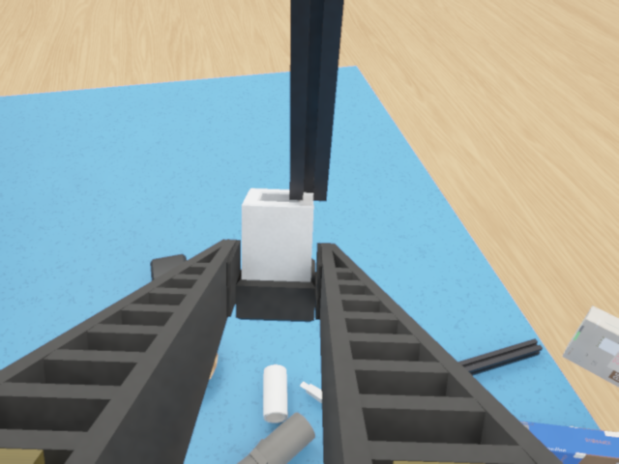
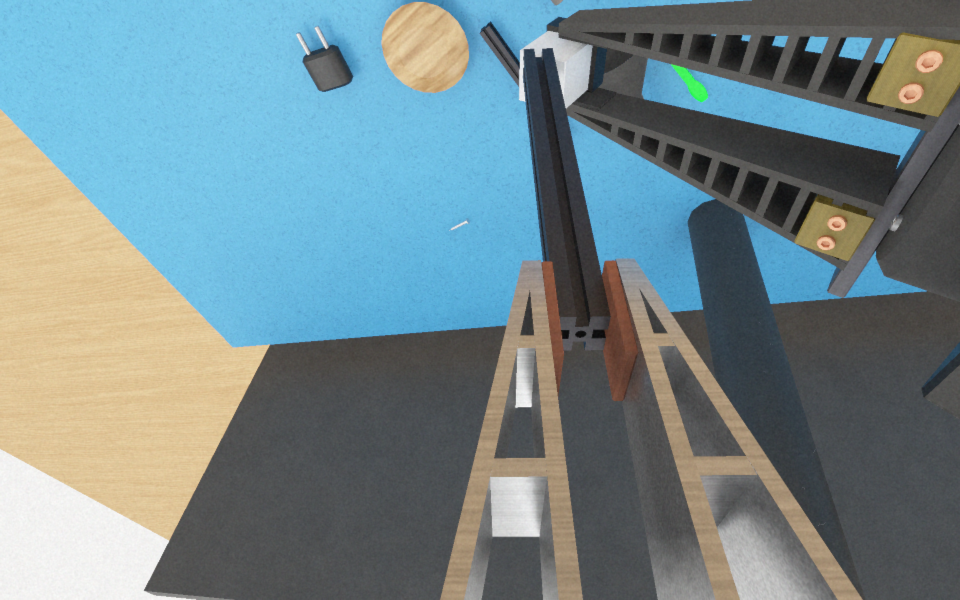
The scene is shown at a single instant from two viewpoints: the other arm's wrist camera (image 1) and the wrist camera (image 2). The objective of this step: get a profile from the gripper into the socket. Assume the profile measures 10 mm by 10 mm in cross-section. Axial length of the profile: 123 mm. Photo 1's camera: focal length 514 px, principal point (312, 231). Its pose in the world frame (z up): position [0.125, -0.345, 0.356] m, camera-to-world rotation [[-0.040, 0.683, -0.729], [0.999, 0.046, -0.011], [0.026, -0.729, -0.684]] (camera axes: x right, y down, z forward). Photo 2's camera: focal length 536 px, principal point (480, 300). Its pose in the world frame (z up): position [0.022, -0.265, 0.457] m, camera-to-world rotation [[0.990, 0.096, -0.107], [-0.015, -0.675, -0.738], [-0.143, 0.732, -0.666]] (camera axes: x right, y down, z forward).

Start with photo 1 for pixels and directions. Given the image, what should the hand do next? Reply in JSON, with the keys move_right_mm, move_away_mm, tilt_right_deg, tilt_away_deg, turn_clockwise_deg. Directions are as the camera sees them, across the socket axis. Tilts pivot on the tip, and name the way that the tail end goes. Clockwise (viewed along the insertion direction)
{"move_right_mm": -7.8, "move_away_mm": 0.0, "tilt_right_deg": 1, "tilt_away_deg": 34, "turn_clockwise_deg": 0}
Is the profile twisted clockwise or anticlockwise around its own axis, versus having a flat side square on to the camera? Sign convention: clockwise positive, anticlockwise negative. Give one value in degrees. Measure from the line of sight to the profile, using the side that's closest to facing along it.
0
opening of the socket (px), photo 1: (279, 196)
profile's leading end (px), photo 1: (308, 187)
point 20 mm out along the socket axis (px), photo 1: (281, 122)
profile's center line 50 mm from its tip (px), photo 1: (316, 12)
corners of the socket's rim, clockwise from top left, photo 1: (262, 191), (299, 193), (298, 202), (258, 200)
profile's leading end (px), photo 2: (537, 63)
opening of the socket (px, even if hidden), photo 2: (540, 81)
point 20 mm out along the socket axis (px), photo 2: (511, 104)
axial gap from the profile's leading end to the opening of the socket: 3.0 mm
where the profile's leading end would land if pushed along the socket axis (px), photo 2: (541, 60)
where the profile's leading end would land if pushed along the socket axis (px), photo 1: (308, 197)
